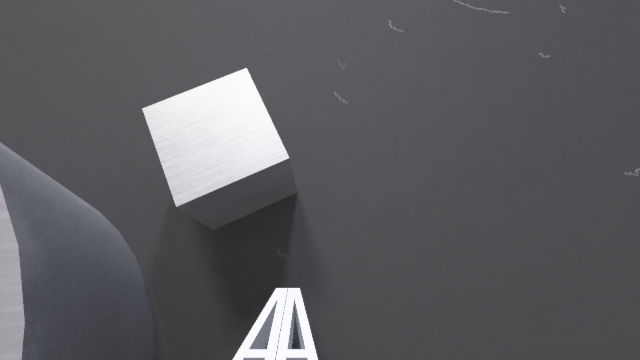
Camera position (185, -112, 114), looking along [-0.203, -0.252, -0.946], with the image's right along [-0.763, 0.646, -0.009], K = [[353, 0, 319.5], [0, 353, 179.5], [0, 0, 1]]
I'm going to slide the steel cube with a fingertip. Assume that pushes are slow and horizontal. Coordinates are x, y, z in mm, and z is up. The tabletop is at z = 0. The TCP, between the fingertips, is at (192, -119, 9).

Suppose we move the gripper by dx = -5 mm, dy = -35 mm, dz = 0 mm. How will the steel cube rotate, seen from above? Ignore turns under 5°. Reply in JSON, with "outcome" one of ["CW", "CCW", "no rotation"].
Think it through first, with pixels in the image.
The push goes from (288, 294) to (230, 194).
In the image, it goes mostly up.
The center of mass is at (228, 155). Projected to the push's height, it's at (233, 162).
The push's line passes left of the center of mass.
Pushing up, left of the center of mass, turns it clockwise.
Answer: {"outcome": "CW"}
